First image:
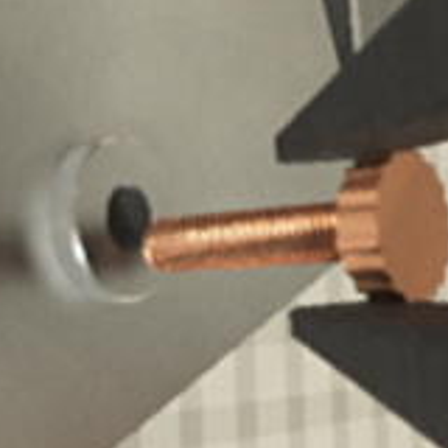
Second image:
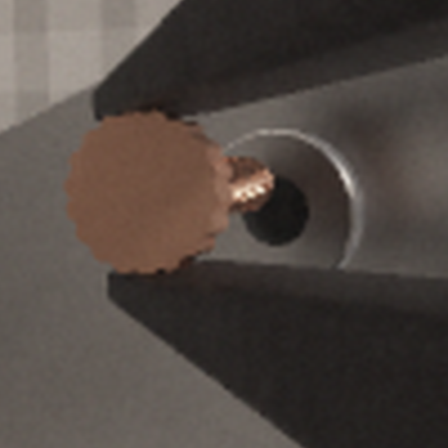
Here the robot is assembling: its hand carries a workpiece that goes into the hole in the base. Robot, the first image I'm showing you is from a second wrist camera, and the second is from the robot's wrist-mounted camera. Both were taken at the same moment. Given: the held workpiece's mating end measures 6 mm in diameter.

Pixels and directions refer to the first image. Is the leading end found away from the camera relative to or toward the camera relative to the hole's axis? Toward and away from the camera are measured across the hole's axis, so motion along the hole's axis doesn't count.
Away
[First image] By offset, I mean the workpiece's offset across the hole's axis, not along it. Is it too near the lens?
No
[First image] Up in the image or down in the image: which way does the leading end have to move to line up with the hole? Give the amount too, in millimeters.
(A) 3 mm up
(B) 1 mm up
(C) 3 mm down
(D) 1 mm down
A
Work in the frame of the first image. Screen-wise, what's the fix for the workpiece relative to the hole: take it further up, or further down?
Take it further up on the screen.
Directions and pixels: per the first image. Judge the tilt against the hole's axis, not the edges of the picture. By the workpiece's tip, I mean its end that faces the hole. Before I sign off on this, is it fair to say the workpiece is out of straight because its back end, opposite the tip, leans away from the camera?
No
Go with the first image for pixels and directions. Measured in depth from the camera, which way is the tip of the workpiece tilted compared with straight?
Away from the camera
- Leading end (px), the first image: [160, 245]
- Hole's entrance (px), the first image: [129, 217]
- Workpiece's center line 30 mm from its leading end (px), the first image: [405, 226]
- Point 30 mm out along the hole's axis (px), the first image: [375, 193]
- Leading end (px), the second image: [246, 183]
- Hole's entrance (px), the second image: [274, 211]
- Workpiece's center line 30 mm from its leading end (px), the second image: [143, 191]
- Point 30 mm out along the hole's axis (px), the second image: [166, 226]
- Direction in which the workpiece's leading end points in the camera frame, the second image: [0.44, 0.06, 0.89]
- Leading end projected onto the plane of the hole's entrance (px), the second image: [253, 183]
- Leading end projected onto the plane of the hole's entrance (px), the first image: [143, 246]
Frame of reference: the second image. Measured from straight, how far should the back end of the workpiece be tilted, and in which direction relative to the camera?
2°, away from the camera
